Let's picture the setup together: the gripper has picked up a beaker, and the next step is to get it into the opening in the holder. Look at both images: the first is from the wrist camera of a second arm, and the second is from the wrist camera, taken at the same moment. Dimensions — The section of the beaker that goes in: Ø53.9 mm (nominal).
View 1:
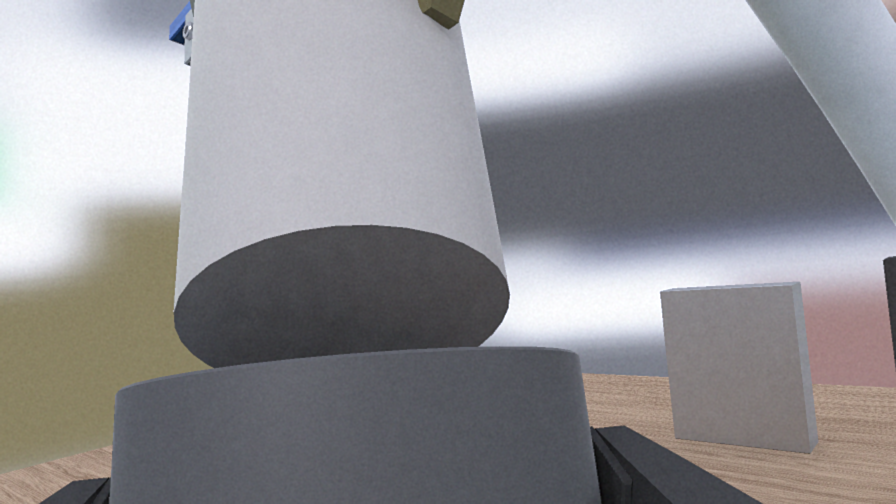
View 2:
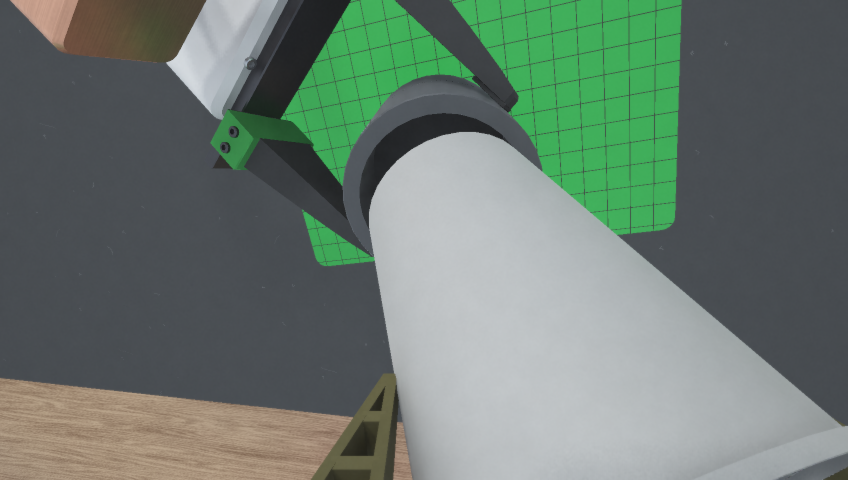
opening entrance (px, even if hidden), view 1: (361, 377)
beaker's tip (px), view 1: (350, 324)
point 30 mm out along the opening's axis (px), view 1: (351, 199)
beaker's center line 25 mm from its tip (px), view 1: (343, 208)
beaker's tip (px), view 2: (453, 213)
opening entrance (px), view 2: (443, 200)
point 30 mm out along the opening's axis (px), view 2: (446, 243)
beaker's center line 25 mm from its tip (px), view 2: (482, 265)
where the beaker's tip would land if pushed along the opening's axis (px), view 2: (451, 202)
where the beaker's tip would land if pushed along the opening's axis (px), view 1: (353, 379)
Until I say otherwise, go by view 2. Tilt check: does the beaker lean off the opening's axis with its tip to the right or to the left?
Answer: left
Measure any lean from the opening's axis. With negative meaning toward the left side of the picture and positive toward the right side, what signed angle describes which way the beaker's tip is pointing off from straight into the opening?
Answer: -14°
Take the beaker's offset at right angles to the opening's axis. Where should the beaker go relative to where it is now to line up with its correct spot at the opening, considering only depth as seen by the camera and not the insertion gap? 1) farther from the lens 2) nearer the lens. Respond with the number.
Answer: 2
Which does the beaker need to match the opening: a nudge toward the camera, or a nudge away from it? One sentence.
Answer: It needs a nudge toward the camera.
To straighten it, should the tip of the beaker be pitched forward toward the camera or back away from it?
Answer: The tip should be pitched back away from the camera.
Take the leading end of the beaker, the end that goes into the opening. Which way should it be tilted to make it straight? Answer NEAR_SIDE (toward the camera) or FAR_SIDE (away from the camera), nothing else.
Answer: FAR_SIDE
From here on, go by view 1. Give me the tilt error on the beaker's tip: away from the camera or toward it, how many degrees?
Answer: Toward the camera, 19°
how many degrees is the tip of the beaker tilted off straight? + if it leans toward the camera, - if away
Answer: +19°
